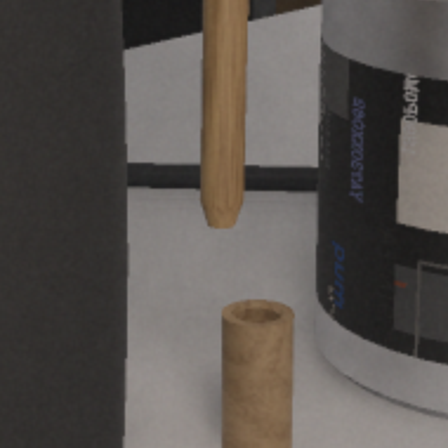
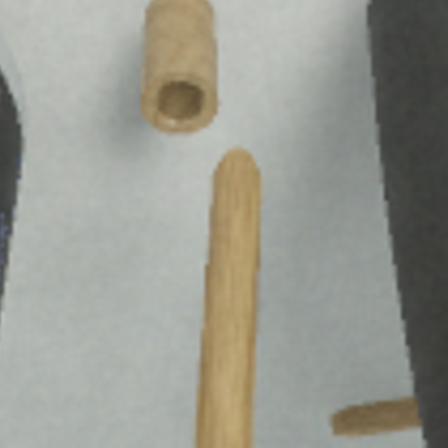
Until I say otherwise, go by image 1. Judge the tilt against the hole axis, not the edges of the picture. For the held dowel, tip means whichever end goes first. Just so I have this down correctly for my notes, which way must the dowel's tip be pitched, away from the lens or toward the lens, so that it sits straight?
Away
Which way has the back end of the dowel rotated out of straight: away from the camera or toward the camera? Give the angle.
Away from the camera, 5°
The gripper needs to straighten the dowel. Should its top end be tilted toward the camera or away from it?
toward
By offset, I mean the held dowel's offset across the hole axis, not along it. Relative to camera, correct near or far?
Far
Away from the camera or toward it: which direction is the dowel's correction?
Away from the camera.
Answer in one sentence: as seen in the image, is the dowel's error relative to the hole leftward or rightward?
Its error is leftward.
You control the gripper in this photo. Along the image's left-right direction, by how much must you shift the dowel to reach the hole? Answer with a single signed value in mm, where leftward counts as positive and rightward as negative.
-5 mm
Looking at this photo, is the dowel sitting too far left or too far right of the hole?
It's sitting too far left.
